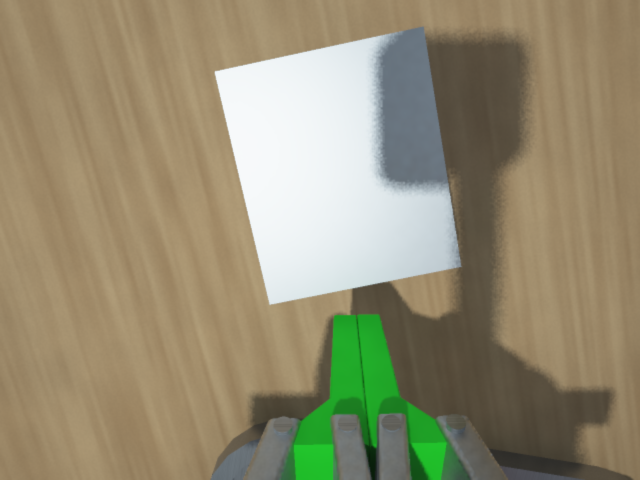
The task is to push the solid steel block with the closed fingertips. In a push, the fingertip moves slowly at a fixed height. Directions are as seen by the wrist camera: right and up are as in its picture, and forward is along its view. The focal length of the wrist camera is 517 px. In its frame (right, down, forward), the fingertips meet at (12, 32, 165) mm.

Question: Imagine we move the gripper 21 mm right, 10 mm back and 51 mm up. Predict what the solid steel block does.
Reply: It slides, and turns counterclockwise by about 35° (seen from above).

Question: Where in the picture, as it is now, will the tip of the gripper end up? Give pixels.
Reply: (429, 175)

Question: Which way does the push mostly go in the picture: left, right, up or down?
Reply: up

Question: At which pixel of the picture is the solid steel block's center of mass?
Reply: (340, 168)

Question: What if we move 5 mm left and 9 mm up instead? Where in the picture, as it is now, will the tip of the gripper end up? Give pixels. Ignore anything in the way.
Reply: (341, 311)

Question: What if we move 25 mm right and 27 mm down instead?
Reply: (433, 423)
